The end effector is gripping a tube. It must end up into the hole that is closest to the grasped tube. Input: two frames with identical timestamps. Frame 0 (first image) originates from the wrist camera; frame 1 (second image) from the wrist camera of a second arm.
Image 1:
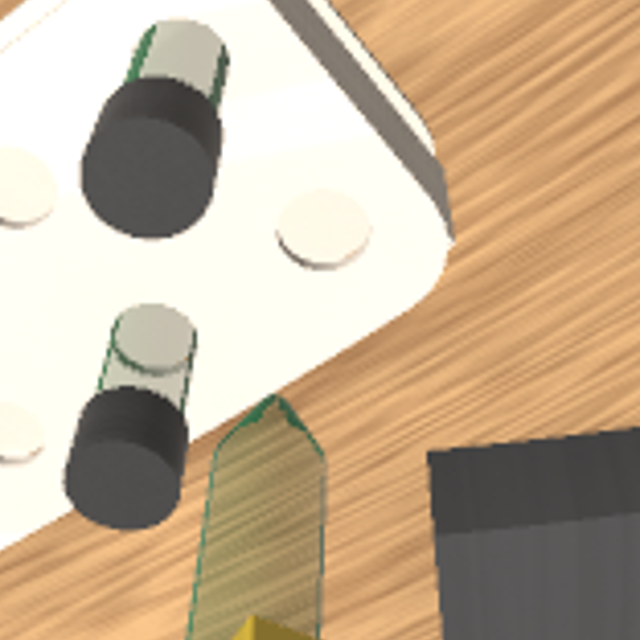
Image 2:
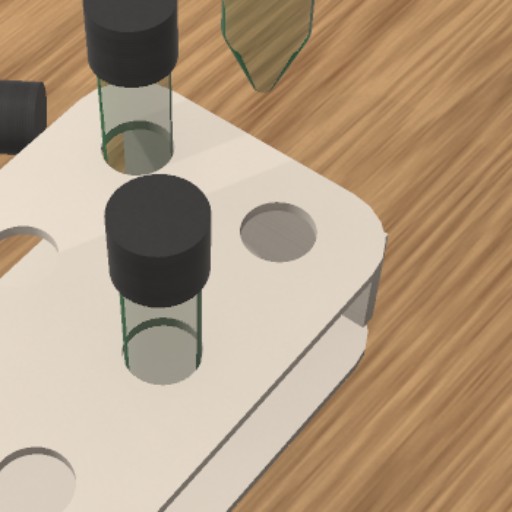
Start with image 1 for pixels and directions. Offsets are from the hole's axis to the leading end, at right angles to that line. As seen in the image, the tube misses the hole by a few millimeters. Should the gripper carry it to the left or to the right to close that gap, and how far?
To the right, 4.9 mm
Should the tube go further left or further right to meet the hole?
right
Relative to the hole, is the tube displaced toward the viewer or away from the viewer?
Away from the viewer
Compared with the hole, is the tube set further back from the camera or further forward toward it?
Further back
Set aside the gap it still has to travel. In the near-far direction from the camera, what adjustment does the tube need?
Move it nearer the camera.
